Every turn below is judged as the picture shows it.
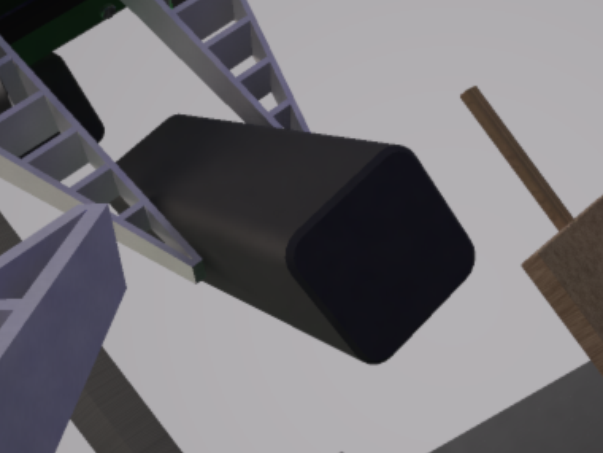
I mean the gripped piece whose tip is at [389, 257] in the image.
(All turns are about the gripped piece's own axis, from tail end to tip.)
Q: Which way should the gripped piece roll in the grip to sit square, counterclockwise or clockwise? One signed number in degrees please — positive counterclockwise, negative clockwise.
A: -6
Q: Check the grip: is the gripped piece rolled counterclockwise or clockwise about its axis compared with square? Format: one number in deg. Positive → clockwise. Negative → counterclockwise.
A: -6
